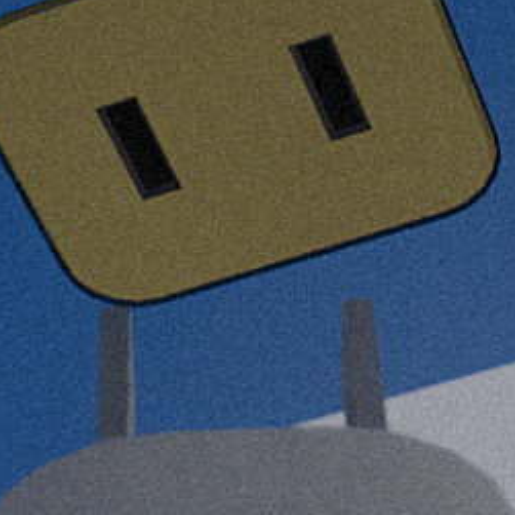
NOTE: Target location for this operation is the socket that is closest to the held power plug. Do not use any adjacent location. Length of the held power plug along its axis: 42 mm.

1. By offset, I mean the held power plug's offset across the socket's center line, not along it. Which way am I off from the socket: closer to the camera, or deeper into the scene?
Deeper into the scene.
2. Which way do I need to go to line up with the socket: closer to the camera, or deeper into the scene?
Closer to the camera.
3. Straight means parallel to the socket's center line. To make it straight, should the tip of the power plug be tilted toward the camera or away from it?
The tip should be tilted 4° away from the camera.
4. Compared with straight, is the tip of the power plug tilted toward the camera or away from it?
The tip is tilted 4° toward the camera.
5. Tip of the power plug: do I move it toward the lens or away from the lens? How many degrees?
Away from the lens, 4°
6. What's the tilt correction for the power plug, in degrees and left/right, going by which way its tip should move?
3° right
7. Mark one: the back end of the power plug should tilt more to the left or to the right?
left
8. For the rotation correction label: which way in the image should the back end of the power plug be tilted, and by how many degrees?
Left, 3°
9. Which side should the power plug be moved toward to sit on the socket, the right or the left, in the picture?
left
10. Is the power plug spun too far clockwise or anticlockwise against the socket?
clockwise
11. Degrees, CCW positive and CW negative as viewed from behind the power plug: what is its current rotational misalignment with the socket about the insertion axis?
-21°
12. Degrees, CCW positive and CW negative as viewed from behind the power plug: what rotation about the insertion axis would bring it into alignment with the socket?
21°
